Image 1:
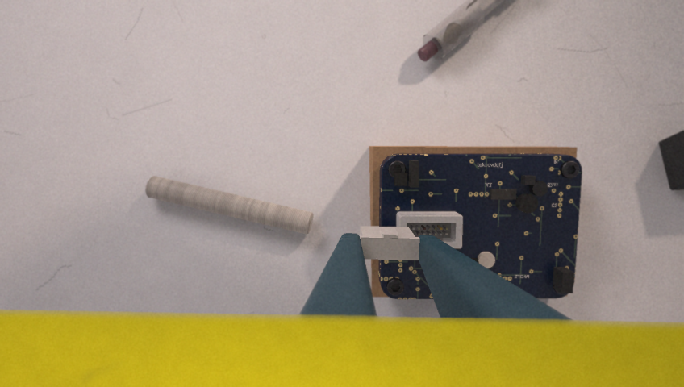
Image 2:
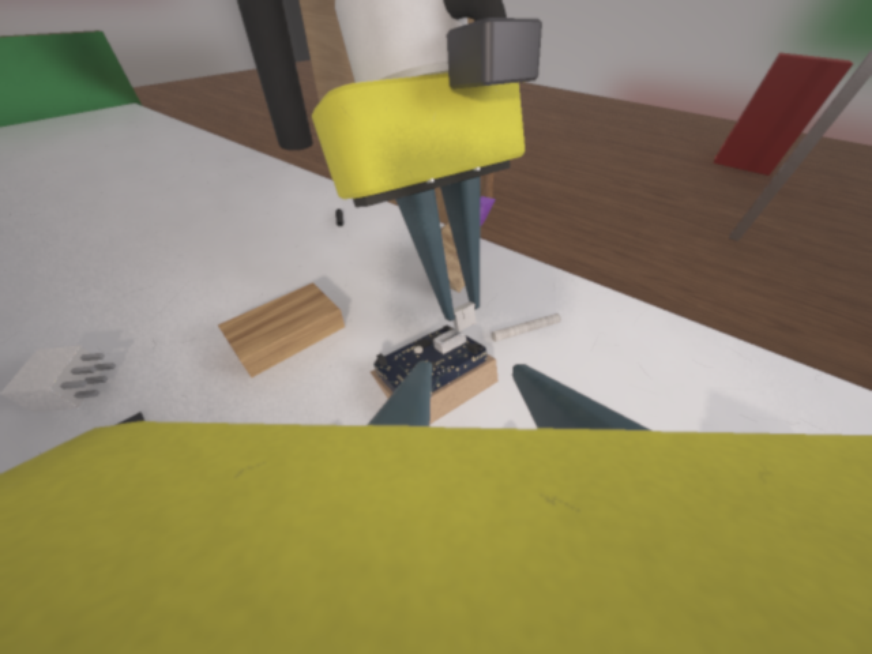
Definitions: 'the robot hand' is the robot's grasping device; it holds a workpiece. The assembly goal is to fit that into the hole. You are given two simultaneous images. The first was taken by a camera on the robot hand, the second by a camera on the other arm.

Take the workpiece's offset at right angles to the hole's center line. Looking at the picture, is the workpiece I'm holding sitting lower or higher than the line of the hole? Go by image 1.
lower
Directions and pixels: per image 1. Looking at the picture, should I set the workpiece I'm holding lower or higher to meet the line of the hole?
higher
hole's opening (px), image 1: (431, 232)
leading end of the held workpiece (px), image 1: (383, 235)
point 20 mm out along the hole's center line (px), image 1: (444, 246)
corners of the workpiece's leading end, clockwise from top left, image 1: (360, 225), (408, 226), (407, 244), (359, 243)
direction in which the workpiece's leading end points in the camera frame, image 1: [-0.03, -0.15, 0.99]
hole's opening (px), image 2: (449, 336)
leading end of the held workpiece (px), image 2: (465, 325)
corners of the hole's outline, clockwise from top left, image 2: (437, 339), (455, 329), (460, 333), (442, 342)
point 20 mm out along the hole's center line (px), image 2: (445, 313)
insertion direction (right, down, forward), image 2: [0.16, 0.85, 0.50]
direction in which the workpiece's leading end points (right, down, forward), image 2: [0.19, 0.85, 0.48]
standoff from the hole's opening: 1.0 mm
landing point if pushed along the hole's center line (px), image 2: (465, 327)
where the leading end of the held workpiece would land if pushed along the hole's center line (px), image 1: (383, 234)
